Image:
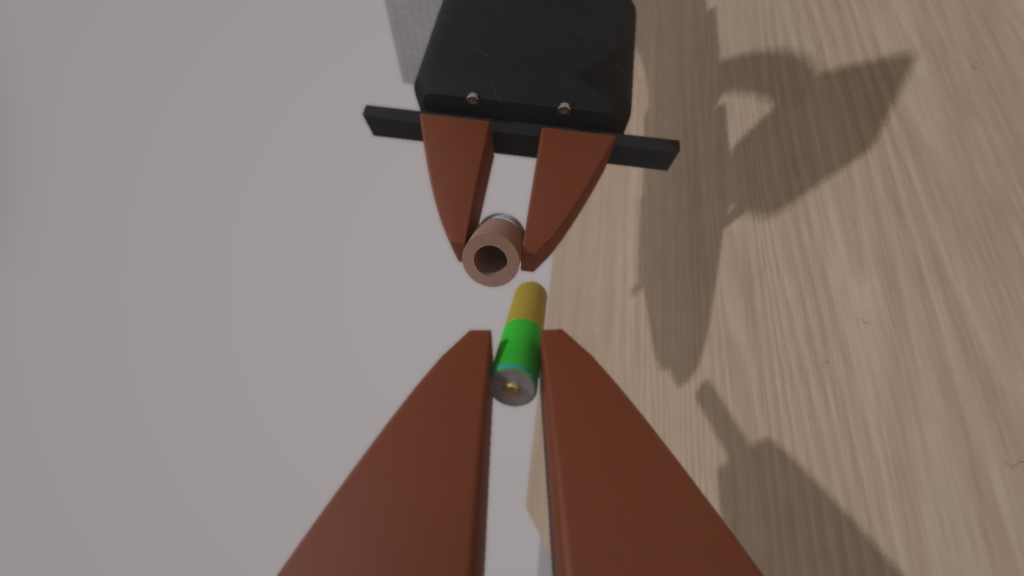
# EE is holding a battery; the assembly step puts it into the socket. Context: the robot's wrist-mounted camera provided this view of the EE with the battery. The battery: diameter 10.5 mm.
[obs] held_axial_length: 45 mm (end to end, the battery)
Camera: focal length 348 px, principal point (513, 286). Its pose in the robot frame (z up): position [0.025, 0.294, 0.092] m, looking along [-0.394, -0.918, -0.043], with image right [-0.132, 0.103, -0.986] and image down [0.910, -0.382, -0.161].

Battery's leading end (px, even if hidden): (530, 295)
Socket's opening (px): (490, 261)
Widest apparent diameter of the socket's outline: 34 px
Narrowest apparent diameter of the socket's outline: 30 px
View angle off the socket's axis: 26°
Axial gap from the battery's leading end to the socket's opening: 6.2 mm
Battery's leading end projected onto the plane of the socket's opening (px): (532, 286)
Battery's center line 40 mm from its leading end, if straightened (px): (516, 385)
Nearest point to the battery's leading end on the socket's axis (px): (486, 269)
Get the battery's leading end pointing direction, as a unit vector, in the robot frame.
[-0.74, -0.66, -0.11]
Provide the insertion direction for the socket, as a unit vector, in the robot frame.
[-0.79, -0.61, -0.08]
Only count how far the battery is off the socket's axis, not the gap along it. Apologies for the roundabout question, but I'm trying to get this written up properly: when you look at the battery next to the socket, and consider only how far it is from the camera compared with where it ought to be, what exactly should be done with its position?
Move it closer to the camera
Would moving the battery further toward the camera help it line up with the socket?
Yes
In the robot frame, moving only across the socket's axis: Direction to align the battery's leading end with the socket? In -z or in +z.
+z
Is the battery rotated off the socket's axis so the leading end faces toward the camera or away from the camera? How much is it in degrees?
Away, 4°
